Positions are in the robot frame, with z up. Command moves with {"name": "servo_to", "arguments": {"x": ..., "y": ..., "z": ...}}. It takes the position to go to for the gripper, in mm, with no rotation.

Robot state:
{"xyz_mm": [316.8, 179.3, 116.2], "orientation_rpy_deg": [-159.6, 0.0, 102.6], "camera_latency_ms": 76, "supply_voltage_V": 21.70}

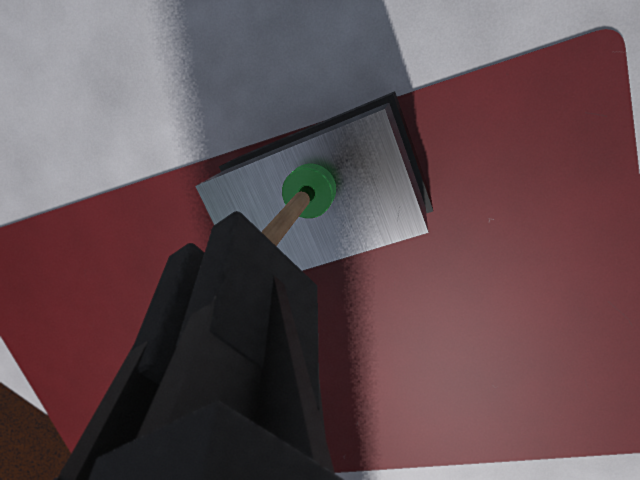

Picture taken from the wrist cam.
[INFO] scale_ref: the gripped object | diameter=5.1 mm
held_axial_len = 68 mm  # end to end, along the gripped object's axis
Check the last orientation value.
[-159.6, 0.0, 102.6]
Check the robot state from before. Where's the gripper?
[316.8, 179.3, 116.2]
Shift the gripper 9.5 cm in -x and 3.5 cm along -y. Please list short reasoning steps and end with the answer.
Now at [316.8, 179.3, 116.2]
Move by [-95.0, -35.0, 0.0]
x: 316.8 - 95.0 = 221.8
y: 179.3 - 35.0 = 144.3
z: 116.2 + 0.0 = 116.2
So: {"name": "servo_to", "arguments": {"x": 221.8, "y": 144.3, "z": 116.2}}
